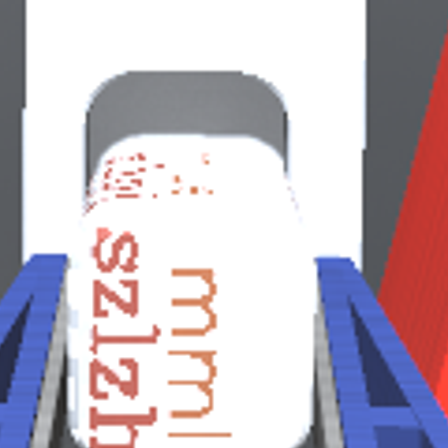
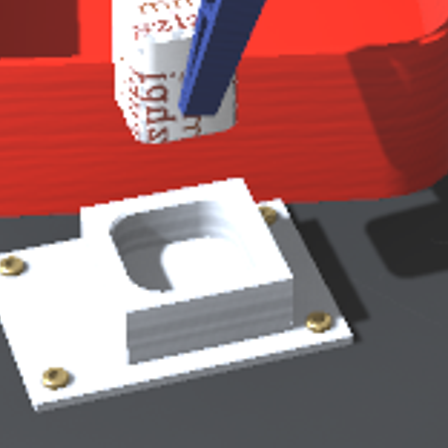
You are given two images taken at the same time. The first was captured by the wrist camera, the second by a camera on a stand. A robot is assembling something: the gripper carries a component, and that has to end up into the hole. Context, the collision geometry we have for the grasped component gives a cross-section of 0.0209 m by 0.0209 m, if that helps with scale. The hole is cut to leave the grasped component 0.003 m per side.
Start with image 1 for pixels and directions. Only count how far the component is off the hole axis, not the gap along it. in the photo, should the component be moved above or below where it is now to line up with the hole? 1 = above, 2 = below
2
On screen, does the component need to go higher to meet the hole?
No
